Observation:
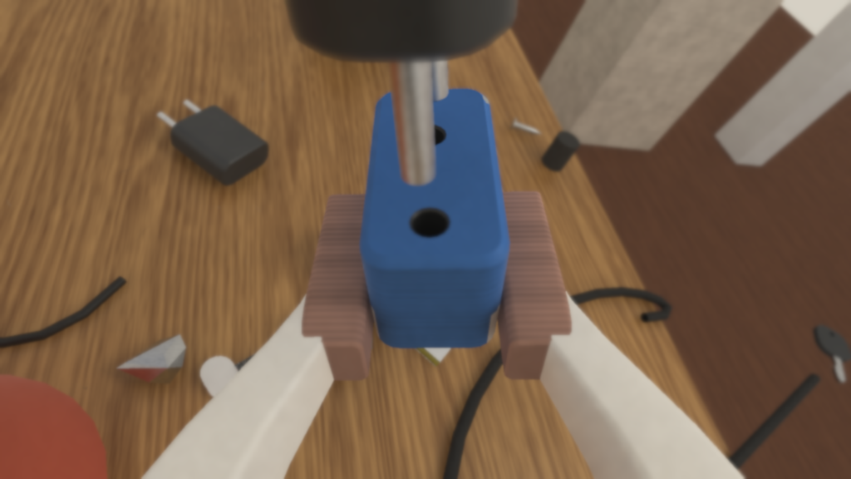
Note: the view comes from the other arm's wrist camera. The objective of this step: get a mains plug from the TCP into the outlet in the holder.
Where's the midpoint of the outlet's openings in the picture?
(429, 174)
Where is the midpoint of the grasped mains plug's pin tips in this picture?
(426, 132)
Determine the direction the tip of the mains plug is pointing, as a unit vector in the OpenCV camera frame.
[0.06, 0.69, 0.72]
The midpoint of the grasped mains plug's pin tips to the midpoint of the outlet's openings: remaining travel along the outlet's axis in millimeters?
7.8 mm
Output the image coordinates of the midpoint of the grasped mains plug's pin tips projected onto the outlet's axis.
(428, 132)
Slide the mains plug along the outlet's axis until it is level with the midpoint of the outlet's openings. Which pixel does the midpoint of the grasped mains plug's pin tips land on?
(427, 174)
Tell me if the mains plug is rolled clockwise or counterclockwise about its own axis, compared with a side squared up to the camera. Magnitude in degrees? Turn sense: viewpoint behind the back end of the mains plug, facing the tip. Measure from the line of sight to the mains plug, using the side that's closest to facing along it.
clockwise, 8°
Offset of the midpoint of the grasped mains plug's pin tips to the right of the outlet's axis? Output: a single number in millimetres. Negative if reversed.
-0.2
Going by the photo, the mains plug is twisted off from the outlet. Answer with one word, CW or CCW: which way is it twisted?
CW
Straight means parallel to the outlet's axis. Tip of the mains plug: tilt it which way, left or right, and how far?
2° to the left
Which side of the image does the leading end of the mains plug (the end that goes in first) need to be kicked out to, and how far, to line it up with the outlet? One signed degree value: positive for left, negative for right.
2°
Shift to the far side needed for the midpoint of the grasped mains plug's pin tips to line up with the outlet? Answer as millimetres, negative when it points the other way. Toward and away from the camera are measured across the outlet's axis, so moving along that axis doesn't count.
0.0
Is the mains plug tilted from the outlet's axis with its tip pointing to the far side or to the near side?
near side
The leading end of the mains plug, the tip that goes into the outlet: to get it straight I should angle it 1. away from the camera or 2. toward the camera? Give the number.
1
